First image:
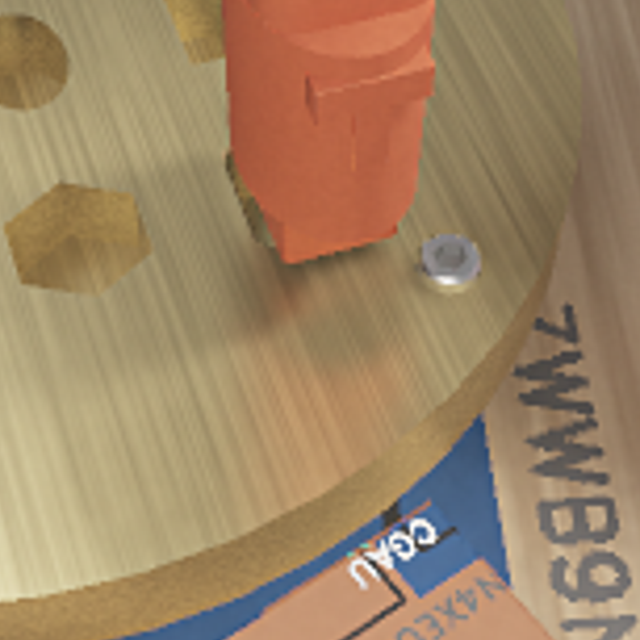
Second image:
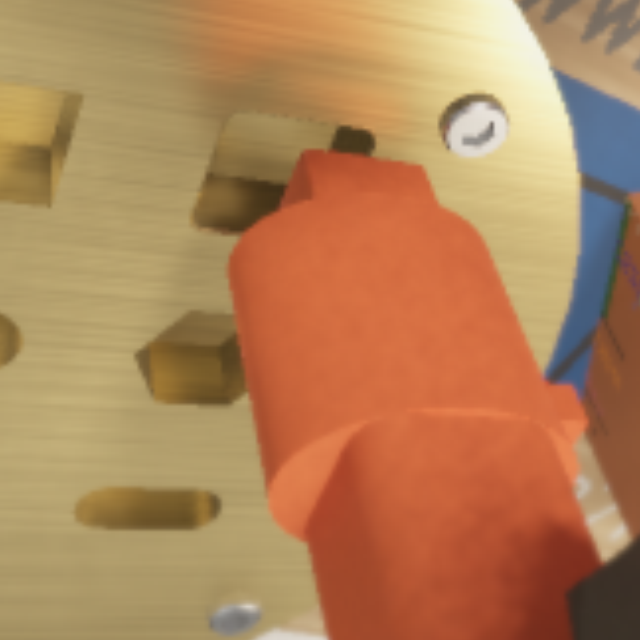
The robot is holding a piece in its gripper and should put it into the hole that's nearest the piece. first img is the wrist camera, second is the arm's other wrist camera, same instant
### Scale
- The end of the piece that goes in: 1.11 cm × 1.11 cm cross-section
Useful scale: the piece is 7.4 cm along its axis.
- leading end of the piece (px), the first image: (321, 207)
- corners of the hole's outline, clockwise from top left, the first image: (220, 149), (345, 119), (390, 214), (261, 247)

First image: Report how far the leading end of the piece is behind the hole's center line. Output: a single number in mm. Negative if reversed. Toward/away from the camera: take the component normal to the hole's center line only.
-4.8

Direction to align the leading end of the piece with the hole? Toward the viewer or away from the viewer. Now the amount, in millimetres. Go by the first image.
away, 4.8 mm

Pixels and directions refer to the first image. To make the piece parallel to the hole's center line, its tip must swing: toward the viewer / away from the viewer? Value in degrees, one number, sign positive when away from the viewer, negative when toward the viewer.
0
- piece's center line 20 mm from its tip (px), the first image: (325, 42)
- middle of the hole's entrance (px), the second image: (282, 181)

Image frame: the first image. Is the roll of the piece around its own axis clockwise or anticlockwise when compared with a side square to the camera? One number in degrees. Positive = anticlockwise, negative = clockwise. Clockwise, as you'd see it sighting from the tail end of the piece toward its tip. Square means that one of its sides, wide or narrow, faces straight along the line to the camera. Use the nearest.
20
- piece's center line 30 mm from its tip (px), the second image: (434, 506)
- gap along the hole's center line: 1.9 mm
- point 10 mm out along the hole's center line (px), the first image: (304, 105)
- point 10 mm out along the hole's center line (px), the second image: (303, 264)
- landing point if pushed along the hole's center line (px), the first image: (321, 221)
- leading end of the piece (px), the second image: (342, 204)
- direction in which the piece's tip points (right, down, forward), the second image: [-0.22, -0.57, 0.79]
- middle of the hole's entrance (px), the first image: (304, 181)
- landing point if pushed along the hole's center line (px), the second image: (338, 189)

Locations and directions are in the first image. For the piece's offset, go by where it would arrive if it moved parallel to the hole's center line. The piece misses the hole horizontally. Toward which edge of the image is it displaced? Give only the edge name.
right

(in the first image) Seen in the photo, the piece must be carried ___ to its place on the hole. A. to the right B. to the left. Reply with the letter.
B
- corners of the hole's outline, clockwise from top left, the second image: (231, 111), (377, 133), (328, 244), (188, 228)

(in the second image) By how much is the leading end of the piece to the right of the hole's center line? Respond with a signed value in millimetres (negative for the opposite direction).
4.4

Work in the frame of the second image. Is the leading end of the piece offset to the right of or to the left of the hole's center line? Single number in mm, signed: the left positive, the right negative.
-4.4

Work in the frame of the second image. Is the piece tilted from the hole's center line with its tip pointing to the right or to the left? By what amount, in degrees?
0°
